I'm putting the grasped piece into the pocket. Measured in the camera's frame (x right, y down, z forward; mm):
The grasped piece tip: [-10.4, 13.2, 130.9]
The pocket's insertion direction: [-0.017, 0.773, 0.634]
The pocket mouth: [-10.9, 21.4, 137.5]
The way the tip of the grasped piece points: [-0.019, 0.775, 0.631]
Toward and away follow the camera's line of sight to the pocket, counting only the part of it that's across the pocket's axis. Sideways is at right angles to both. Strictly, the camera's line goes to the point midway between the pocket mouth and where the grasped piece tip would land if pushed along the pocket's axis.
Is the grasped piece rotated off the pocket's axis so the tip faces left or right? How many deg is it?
0 degrees

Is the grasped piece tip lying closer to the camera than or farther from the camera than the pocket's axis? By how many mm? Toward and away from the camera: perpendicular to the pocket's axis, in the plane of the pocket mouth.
0 mm

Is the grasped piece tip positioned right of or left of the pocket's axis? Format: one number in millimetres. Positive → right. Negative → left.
0
